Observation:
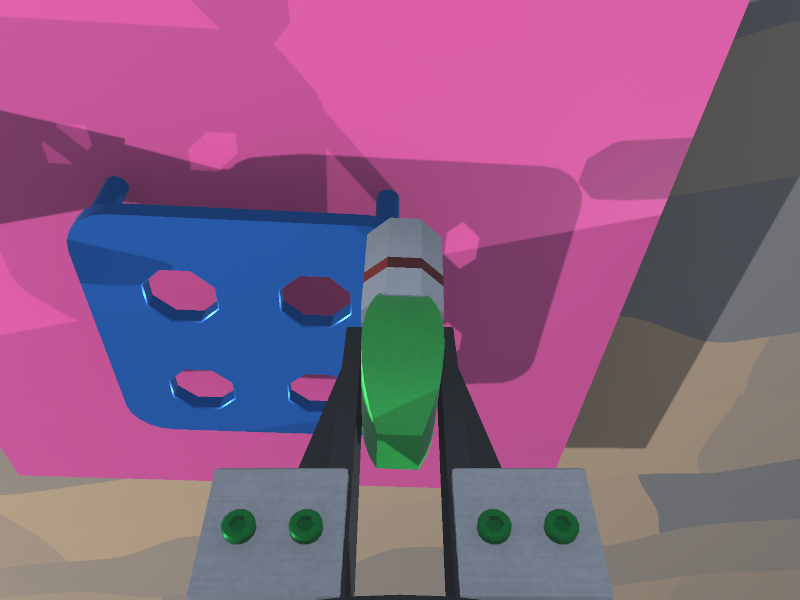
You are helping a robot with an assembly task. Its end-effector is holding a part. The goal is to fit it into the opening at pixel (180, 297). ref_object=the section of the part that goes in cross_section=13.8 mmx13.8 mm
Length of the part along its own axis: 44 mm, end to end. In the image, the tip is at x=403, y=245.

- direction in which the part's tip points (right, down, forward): [0.02, -0.73, 0.69]
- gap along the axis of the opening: 3.3 mm
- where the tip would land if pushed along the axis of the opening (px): x=403, y=234
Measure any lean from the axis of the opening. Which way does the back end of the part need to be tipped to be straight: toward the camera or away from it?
The back end needs to be tipped toward the camera.
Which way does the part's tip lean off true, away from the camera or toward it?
Toward
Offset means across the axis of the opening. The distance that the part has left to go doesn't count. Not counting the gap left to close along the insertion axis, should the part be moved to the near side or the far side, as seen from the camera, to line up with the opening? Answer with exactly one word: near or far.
far
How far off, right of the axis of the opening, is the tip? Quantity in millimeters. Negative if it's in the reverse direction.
41.3
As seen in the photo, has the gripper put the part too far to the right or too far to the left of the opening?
It has put it too far to the right.
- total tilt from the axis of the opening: 3°
